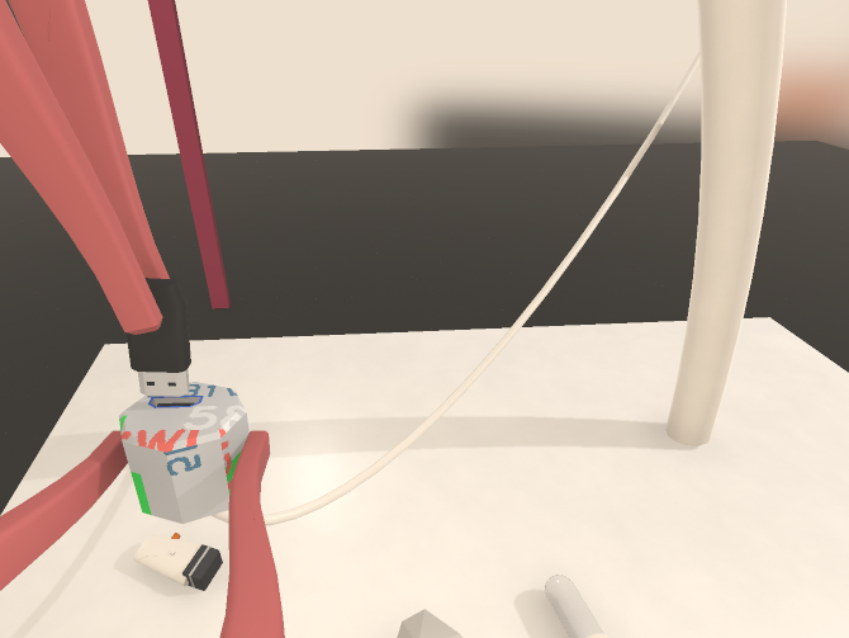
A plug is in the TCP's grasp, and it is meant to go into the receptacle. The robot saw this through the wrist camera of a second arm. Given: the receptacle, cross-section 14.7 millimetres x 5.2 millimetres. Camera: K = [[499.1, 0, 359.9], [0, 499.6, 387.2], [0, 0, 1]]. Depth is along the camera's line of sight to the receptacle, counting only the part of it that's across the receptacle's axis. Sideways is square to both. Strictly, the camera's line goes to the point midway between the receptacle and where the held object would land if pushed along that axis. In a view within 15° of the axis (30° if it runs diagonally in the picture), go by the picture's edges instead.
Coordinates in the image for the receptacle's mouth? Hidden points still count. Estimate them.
(175, 401)

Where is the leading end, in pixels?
(164, 393)

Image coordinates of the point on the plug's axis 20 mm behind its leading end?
(158, 331)

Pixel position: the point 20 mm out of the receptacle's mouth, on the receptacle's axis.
(163, 343)

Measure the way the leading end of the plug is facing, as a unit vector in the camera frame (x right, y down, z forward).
[-0.07, 0.90, 0.42]

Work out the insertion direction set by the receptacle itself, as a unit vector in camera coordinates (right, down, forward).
[-0.01, 0.87, 0.50]

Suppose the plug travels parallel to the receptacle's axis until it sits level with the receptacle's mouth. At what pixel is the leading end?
(167, 404)

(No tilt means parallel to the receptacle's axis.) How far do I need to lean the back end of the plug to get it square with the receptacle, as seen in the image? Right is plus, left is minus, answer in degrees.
-5°

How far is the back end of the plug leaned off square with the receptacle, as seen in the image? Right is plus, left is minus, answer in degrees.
5°

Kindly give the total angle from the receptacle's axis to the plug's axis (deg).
6°
